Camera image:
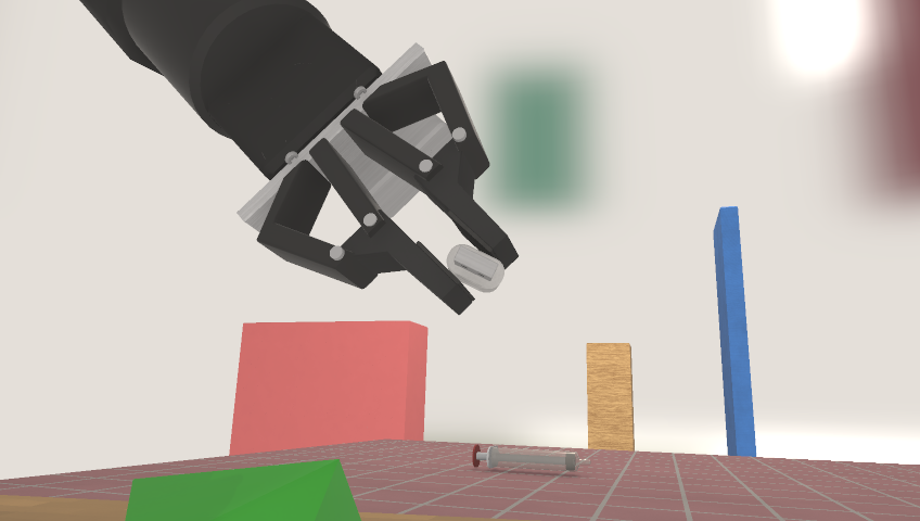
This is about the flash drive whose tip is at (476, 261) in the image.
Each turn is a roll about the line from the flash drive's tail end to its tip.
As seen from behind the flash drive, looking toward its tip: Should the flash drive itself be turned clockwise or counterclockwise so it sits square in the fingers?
Counterclockwise

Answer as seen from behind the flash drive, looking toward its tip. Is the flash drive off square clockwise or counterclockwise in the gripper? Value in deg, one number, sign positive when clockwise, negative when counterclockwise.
+19

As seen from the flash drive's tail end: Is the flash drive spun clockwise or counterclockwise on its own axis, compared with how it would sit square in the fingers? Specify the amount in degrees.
Clockwise, 19°

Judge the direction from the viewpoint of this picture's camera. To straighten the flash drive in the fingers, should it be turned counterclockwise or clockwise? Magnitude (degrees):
Clockwise, 19°
